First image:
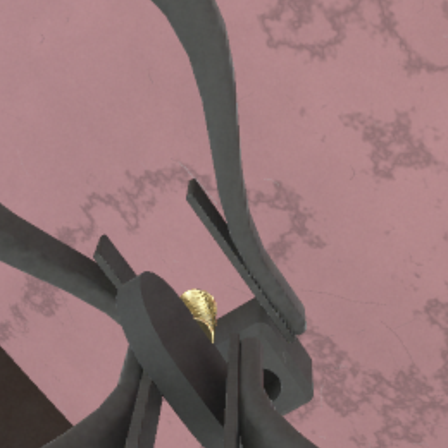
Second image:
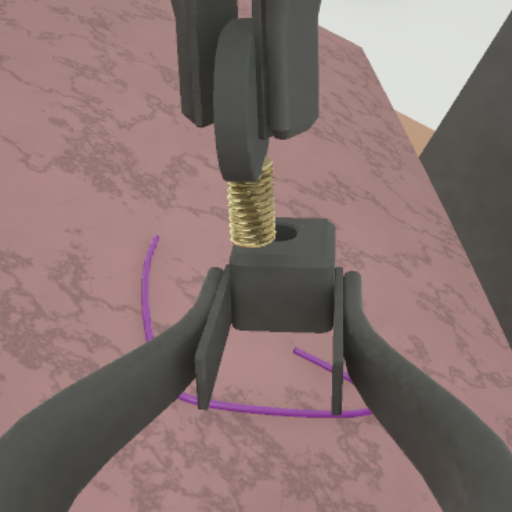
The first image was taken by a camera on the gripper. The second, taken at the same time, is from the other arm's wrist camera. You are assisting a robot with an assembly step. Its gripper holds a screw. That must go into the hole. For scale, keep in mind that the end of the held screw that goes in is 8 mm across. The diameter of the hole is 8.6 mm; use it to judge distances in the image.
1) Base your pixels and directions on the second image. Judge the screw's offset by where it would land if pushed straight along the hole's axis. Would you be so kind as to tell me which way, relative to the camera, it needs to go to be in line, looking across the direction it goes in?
Away from the camera

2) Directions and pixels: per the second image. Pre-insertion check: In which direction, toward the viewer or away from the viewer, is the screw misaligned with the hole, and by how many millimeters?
Toward the viewer, 24.7 mm

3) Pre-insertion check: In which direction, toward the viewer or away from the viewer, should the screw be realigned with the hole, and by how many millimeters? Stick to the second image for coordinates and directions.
Away from the viewer, 24.7 mm

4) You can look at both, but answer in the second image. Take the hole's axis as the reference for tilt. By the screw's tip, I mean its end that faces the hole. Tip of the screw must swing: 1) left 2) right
1

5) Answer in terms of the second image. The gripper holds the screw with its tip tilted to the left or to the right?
The tip is tilted to the right.

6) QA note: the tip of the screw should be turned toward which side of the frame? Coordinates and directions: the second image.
Left

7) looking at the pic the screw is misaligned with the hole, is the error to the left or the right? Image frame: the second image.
to the left

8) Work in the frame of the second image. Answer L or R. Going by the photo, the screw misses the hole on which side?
L
